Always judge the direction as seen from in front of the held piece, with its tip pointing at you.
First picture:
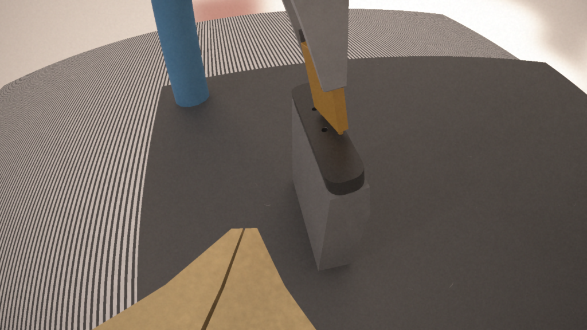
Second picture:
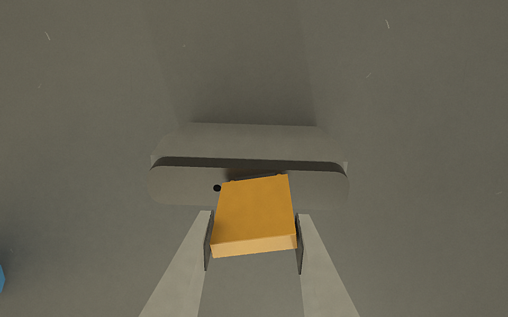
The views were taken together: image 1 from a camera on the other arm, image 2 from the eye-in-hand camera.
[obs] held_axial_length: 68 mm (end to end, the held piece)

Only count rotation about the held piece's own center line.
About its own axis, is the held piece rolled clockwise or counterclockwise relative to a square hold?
Clockwise
